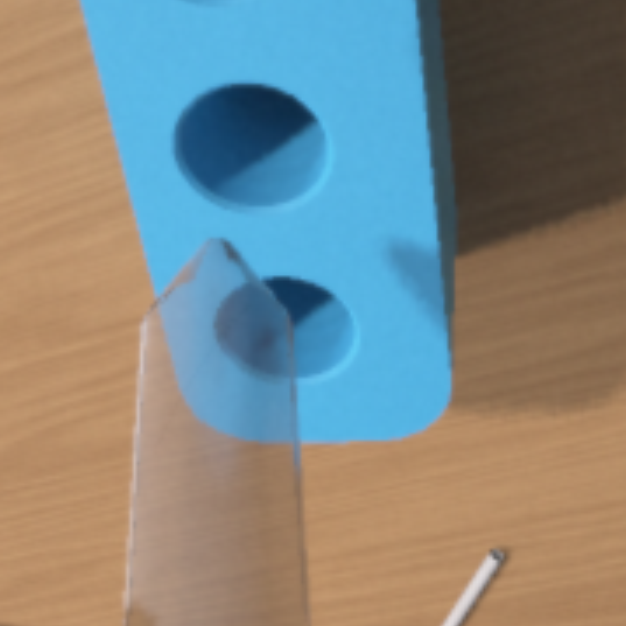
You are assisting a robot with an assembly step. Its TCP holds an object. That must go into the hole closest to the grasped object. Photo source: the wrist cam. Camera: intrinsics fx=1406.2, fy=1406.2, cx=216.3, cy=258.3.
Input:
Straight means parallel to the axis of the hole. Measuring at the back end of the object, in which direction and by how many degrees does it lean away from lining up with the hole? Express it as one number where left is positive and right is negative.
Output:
-8.4°
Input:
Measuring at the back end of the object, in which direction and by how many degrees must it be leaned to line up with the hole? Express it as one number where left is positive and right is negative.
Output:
+8.4°
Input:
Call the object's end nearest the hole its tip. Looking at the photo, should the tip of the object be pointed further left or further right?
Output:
It should be pointed further right.
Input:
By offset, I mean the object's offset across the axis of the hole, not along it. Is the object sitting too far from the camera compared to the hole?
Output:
No
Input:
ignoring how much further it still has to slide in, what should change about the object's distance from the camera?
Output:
make it farther
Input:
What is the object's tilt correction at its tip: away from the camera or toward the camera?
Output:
The tip needs 2.0° toward the camera.
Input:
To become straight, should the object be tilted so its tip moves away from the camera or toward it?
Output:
It should be tilted so its tip moves toward the camera.
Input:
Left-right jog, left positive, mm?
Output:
-1.1 mm
